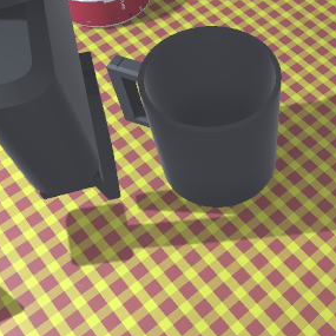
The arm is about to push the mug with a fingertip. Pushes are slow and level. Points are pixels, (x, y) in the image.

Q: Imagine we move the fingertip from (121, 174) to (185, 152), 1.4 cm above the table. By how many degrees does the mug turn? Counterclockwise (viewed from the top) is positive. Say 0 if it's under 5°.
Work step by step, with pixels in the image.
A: In the image, it goes mostly right.
The center of mass is at (208, 125). Projected to the push's height, it's at (210, 144).
The push's line passes through the center of mass.
Pushing right, through the center of mass, slides it with almost no turn.
Answer: 0
